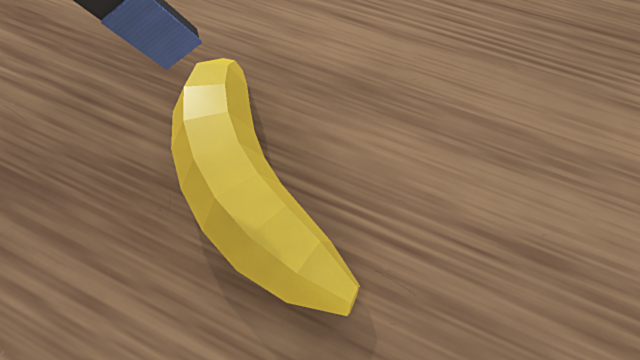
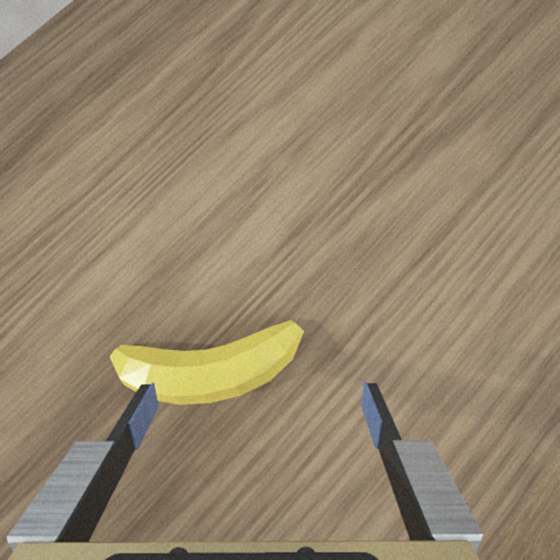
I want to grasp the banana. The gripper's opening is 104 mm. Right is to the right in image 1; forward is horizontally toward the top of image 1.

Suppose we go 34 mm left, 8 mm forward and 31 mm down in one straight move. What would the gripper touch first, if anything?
Nothing
